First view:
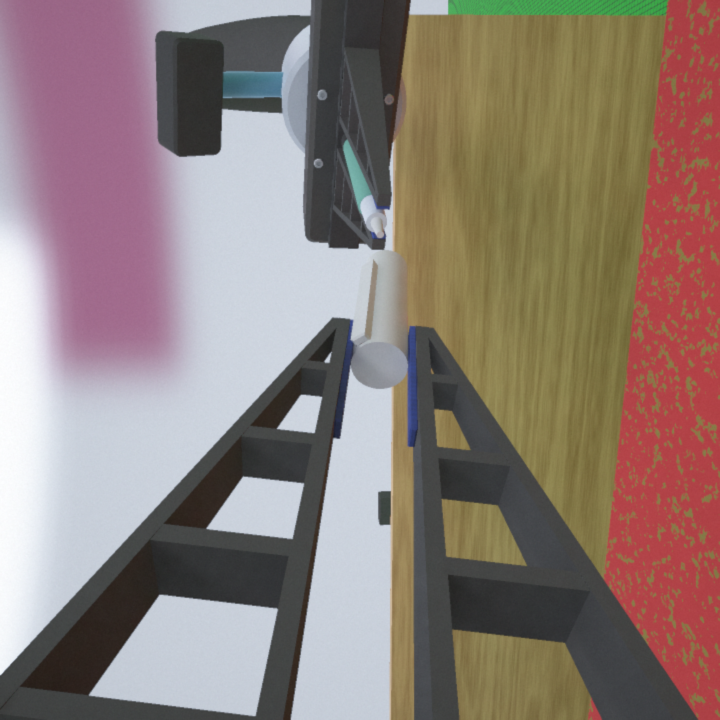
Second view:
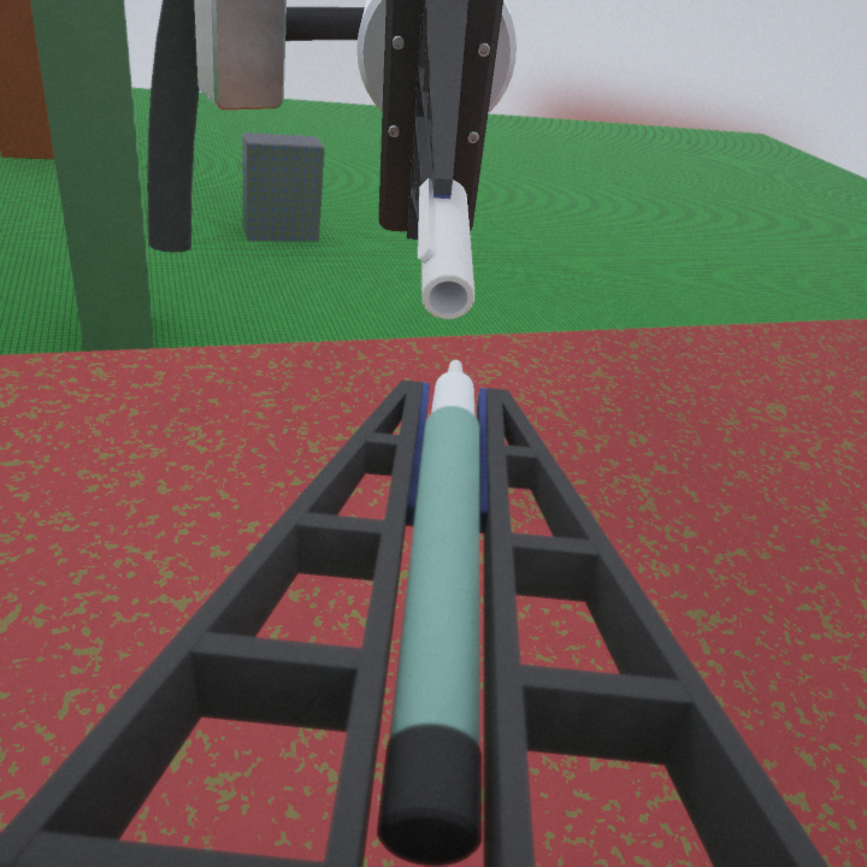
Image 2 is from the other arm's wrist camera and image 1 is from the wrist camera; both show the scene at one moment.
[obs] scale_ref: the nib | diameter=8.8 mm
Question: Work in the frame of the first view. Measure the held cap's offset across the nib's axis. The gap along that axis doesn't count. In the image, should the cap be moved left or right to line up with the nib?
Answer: Right
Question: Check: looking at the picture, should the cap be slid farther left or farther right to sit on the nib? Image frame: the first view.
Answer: Farther right
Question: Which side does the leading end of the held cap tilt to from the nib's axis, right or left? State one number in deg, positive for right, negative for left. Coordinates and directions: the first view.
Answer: 8
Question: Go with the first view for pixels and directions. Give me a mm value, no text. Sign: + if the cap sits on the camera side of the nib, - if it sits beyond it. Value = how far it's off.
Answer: 4
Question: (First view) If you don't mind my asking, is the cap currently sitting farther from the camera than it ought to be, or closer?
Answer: closer
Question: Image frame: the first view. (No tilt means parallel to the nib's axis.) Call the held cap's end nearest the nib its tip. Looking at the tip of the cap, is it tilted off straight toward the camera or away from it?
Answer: Away
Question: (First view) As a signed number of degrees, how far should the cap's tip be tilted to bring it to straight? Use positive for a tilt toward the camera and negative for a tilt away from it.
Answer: +8°
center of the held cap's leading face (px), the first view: (385, 269)
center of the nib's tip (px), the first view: (380, 234)
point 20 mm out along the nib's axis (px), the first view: (388, 262)
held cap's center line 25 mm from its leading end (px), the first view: (383, 307)
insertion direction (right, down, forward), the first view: [-0.10, -0.61, 0.79]
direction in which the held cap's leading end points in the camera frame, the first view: [0.08, -0.54, 0.84]
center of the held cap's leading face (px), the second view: (448, 297)
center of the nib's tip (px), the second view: (455, 365)
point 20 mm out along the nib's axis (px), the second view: (457, 326)
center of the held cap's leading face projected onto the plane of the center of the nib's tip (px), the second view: (443, 353)
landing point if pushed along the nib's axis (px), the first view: (373, 226)
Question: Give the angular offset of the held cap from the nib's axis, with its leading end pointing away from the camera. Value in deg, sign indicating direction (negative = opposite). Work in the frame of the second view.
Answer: 11
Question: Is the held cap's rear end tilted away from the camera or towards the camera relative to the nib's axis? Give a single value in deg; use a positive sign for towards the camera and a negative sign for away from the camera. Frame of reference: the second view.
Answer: 11
